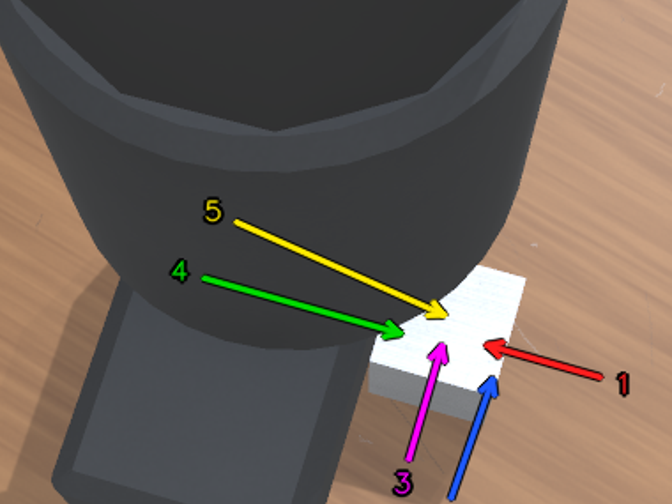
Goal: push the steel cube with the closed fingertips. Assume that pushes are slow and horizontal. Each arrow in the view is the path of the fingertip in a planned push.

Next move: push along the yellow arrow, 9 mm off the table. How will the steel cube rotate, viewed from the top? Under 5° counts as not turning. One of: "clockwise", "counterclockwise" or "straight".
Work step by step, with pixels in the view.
The push goes from [236, 222] to [443, 314].
In the view, it goes mostly right.
The center of mass is at [445, 337]. Projected to the push's height, it's at [443, 342].
The push's line passes above the center of mass.
Pushing right, above the center of mass, turns it clockwise.
Answer: clockwise
